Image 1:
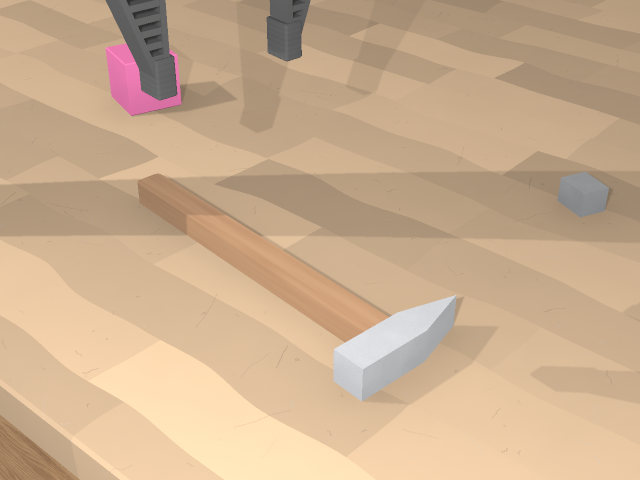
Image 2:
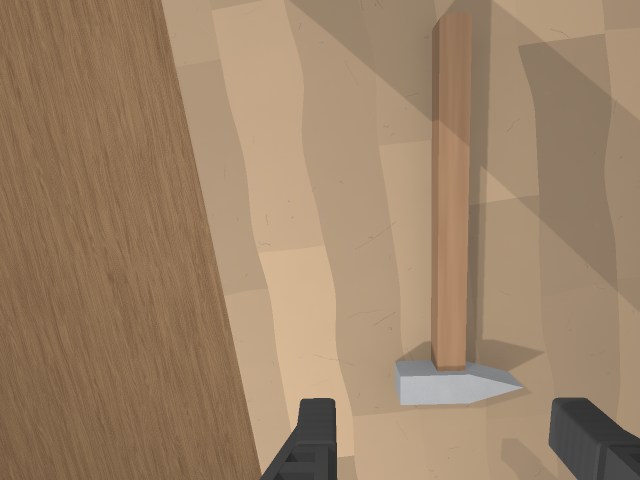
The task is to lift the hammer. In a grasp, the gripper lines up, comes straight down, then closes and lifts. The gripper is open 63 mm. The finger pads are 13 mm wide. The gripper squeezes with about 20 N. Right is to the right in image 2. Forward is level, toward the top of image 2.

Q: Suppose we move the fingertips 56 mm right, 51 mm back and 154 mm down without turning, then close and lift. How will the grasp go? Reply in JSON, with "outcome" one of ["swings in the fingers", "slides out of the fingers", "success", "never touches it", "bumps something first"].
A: {"outcome": "success"}

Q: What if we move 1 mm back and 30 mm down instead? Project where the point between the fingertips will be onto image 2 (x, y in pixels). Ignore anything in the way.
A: [417, 373]

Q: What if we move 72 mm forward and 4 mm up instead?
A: [461, 178]
